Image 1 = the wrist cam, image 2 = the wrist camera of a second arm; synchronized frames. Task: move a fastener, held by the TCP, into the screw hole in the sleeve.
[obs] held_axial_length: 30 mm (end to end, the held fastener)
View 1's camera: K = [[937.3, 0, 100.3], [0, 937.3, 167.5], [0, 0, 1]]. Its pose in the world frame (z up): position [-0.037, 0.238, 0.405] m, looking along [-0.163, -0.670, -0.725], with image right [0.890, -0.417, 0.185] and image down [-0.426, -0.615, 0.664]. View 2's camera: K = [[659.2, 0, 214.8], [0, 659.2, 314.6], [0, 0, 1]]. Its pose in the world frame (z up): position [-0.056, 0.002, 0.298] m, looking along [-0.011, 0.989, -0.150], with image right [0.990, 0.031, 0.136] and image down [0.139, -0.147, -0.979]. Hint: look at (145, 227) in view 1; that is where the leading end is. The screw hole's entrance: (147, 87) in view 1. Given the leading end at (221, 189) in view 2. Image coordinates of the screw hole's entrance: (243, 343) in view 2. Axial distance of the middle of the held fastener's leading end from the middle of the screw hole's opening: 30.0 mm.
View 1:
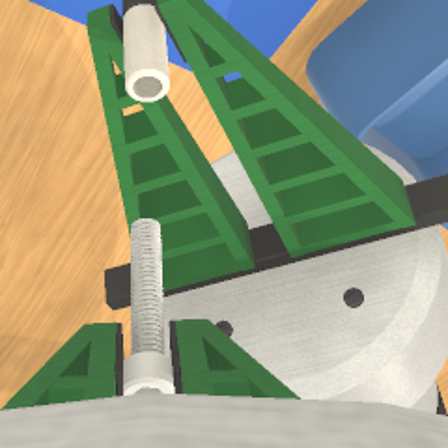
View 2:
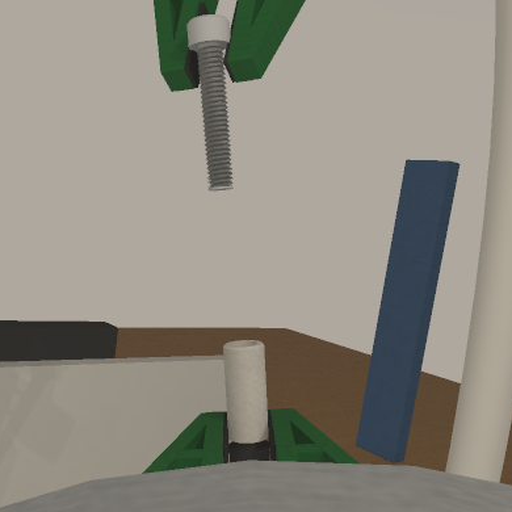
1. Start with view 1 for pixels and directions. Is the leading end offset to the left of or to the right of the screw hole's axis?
left
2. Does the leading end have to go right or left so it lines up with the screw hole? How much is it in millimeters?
right, 2 mm
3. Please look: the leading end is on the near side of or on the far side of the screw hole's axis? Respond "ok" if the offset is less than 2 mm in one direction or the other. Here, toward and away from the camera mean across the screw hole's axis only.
far side
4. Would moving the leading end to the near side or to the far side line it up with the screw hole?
near side
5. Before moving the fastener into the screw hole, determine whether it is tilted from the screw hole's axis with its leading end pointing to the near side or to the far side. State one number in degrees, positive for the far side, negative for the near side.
+1
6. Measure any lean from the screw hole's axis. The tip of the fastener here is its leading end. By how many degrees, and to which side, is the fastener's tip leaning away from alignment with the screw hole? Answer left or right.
2 degrees, right
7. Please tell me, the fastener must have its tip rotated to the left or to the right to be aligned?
To the left.
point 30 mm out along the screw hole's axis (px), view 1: (155, 214)
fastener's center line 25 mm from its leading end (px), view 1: (148, 361)
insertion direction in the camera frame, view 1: [-0.01, -0.73, 0.68]
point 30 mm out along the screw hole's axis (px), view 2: (235, 189)
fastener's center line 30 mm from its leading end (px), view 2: (208, 22)
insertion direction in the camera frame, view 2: [0.06, 0.99, 0.14]
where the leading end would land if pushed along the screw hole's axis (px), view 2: (230, 346)
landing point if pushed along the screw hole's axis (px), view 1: (139, 100)
